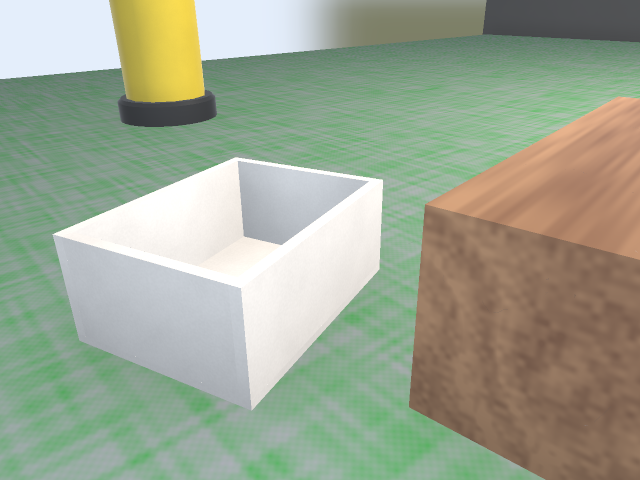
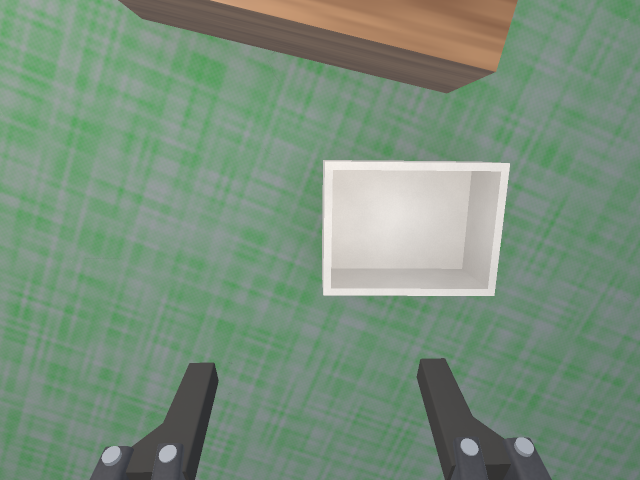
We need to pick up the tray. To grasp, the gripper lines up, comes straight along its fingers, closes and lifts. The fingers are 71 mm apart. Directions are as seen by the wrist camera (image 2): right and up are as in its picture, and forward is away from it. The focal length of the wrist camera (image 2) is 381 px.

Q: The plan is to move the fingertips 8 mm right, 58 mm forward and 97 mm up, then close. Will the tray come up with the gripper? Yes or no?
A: No
